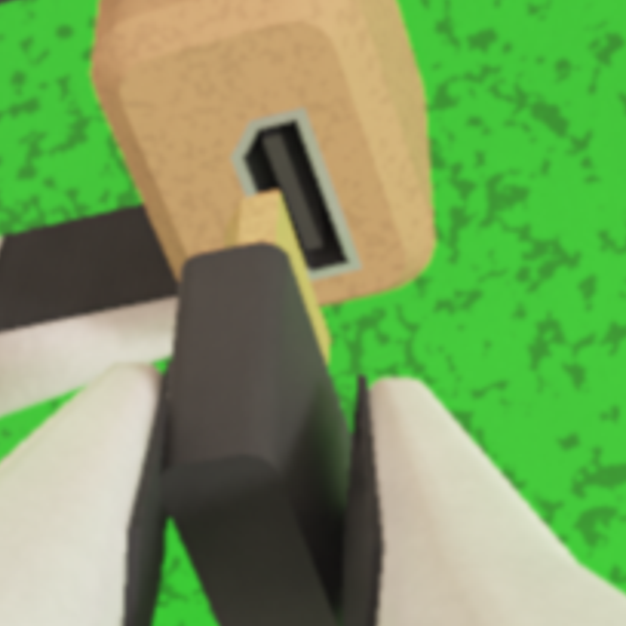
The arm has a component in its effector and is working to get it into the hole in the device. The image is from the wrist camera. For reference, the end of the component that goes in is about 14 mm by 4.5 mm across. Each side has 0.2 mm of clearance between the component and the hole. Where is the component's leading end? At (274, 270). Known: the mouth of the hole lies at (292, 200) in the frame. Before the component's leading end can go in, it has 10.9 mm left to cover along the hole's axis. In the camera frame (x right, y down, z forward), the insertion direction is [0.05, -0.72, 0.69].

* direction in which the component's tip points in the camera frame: [0.09, -0.71, 0.70]
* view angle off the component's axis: 39.4°
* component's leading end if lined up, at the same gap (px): (292, 293)
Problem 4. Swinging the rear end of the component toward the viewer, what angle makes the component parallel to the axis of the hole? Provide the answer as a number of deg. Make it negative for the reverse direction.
-0.5
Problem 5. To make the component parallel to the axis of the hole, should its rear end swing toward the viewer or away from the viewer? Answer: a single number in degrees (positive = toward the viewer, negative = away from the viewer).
-0.5
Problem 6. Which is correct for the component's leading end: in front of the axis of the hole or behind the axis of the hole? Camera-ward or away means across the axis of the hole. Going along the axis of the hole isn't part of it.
in front
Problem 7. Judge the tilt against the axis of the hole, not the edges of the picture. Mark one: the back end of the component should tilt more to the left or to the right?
right
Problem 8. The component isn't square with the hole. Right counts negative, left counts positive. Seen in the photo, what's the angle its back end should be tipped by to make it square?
-2.0°
